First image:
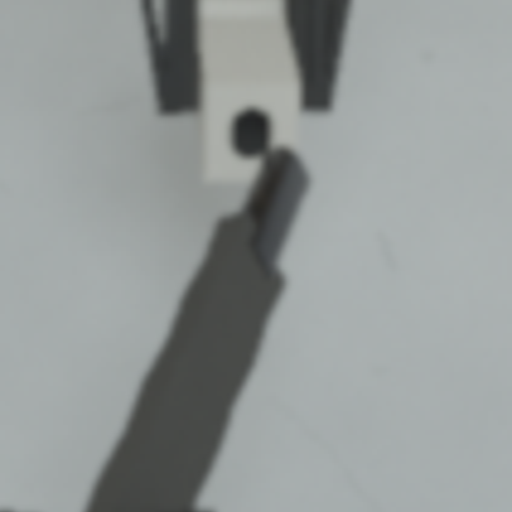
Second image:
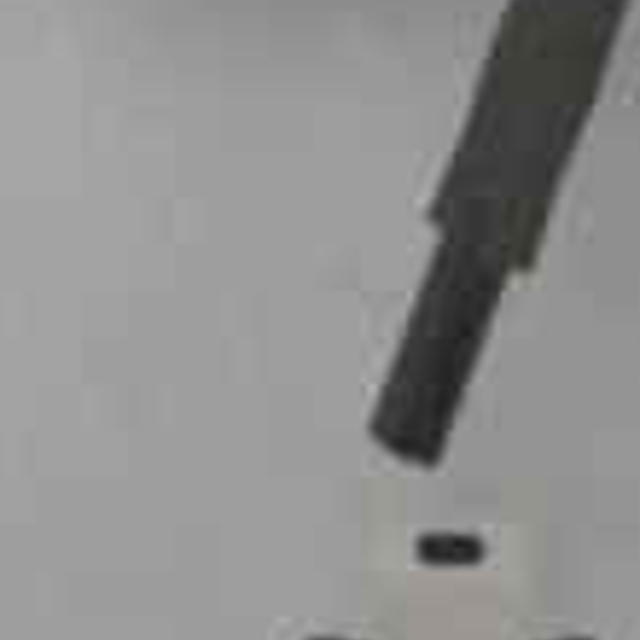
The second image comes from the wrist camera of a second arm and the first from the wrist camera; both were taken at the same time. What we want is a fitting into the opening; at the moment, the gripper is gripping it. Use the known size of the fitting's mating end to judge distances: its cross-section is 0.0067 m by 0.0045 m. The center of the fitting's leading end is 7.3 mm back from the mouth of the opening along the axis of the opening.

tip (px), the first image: [288, 168]
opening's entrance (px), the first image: [251, 133]
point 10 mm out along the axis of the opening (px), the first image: [259, 180]
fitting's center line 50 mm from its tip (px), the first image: [155, 476]
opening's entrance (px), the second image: [450, 549]
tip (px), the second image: [402, 448]
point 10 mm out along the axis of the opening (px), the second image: [450, 412]
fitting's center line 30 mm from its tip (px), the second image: [548, 56]
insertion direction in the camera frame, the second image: [0.00, 1.00, 0.05]
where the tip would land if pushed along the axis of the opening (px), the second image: [402, 548]
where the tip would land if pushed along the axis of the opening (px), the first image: [280, 134]
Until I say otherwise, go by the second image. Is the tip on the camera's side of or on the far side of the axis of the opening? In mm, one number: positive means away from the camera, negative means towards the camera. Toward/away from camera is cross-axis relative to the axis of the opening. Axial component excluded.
0.1
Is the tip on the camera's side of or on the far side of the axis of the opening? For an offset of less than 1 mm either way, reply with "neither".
neither
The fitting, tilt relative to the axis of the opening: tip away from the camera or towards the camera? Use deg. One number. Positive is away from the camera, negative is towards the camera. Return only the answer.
-3.2
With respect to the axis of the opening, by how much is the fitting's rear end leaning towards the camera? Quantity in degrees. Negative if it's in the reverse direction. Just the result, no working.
-3.2
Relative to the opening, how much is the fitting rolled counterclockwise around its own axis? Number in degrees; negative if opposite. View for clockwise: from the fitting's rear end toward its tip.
29.9
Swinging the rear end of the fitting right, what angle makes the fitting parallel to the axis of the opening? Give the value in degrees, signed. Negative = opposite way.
-20.4
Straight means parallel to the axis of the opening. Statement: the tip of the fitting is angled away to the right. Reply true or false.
false
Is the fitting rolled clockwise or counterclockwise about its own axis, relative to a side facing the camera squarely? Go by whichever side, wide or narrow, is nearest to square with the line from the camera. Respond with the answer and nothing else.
counterclockwise
